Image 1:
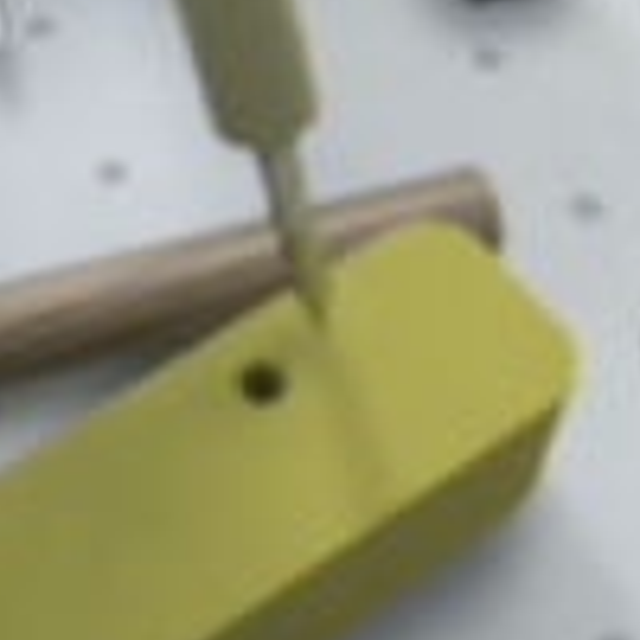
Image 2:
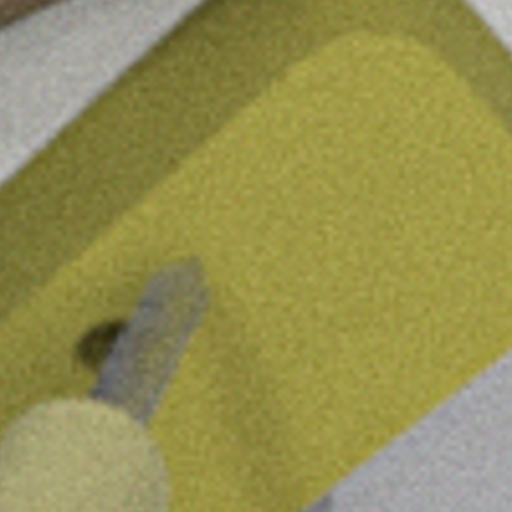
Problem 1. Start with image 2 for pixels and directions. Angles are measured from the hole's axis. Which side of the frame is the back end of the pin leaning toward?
Left
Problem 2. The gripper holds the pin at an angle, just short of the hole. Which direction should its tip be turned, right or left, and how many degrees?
Left, 14 degrees
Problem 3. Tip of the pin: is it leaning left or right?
Right.
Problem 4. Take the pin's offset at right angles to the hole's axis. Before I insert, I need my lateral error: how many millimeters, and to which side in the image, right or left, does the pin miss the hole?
8 mm, right
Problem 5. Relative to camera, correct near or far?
Far
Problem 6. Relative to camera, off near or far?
Near
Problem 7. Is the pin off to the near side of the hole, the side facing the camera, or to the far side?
near
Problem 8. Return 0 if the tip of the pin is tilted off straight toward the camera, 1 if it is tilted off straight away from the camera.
1
